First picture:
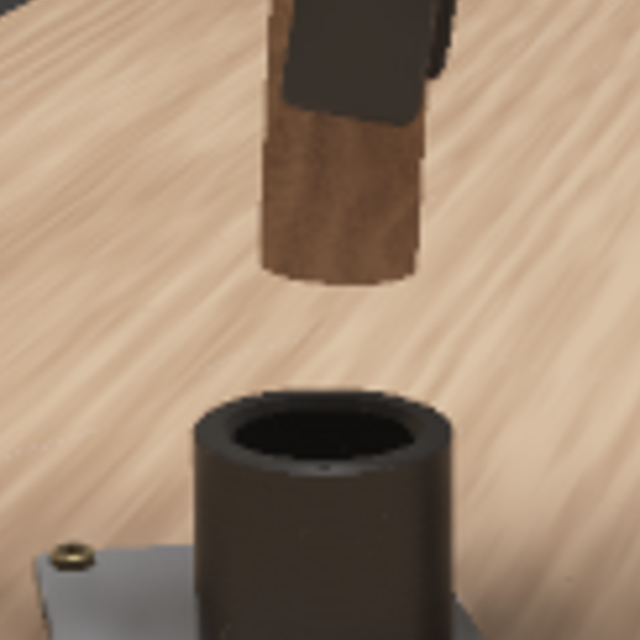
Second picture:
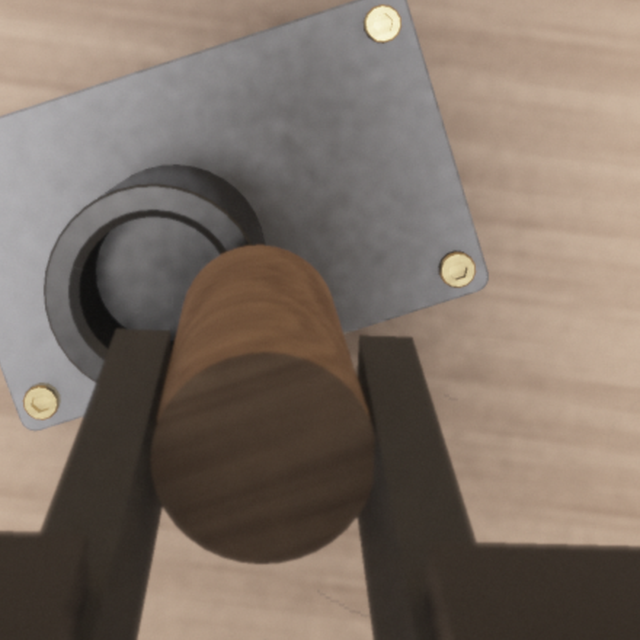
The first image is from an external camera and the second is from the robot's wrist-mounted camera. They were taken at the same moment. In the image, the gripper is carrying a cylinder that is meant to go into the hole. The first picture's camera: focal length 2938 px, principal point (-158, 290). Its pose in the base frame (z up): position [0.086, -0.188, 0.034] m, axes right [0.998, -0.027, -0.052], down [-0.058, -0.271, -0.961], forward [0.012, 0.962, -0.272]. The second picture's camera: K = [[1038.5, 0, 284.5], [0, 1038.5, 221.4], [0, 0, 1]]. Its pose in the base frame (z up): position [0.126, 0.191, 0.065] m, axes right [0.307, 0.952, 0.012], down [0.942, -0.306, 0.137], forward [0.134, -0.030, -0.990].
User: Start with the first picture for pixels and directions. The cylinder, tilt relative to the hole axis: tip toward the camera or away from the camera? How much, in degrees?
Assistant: 1 degree toward

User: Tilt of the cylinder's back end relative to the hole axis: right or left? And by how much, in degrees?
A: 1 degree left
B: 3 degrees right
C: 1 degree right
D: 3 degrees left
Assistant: B

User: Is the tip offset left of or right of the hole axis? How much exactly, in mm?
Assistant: 2.1 mm right

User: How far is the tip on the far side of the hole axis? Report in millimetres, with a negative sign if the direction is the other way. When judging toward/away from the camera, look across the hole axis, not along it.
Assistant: 15.7
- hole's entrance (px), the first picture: (322, 426)
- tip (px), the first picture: (337, 264)
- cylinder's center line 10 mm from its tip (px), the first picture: (341, 189)
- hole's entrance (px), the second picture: (153, 294)
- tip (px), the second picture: (258, 320)
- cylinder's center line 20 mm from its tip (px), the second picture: (260, 369)
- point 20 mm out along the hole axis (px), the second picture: (136, 325)
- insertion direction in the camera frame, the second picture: [-0.01, -0.14, 0.99]
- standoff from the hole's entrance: 16.8 mm
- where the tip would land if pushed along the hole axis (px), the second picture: (260, 294)
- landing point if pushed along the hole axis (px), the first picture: (338, 388)

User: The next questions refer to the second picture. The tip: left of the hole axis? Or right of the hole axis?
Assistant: right

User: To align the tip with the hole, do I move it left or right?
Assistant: left
